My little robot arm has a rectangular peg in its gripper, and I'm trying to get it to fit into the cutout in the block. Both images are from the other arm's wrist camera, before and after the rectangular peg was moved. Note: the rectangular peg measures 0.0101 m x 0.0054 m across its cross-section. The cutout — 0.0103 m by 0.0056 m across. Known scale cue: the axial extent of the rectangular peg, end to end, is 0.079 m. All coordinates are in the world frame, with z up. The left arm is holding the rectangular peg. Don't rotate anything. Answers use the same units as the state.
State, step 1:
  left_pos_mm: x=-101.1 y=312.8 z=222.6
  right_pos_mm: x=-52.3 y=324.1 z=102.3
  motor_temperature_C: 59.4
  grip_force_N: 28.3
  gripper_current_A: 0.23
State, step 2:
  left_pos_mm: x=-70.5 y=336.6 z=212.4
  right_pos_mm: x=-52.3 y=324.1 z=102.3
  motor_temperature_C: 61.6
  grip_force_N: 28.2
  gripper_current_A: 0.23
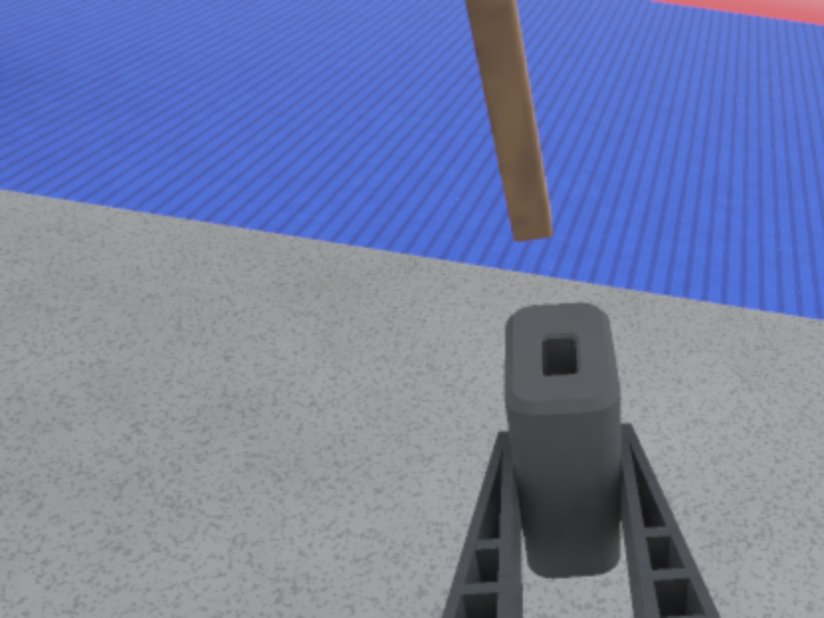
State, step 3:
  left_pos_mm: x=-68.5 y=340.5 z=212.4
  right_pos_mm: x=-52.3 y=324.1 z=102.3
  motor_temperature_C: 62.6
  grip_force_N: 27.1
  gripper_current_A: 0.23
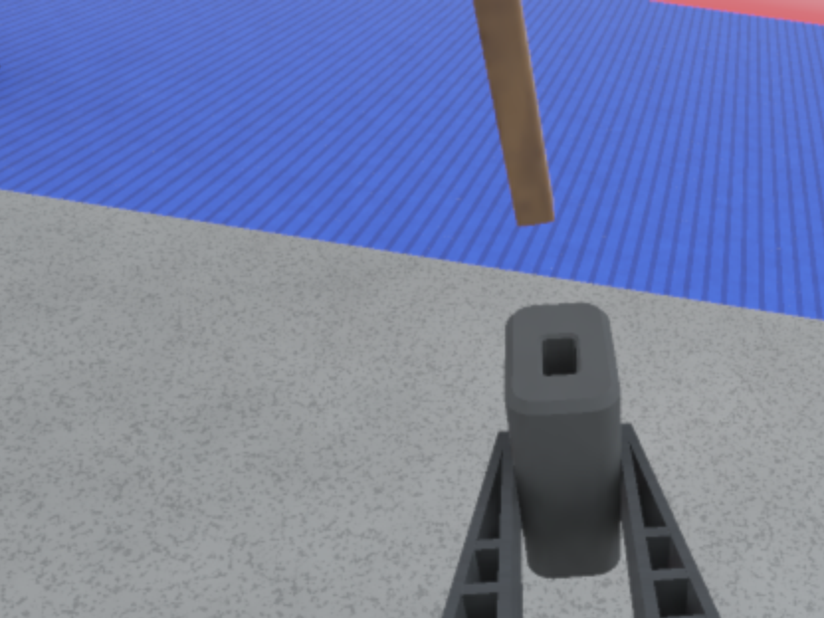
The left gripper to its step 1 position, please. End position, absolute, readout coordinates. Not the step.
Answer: x=-101.1 y=312.8 z=222.6
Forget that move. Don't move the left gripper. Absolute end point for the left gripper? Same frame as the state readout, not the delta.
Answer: x=-68.5 y=340.5 z=212.4
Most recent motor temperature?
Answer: 62.6 C
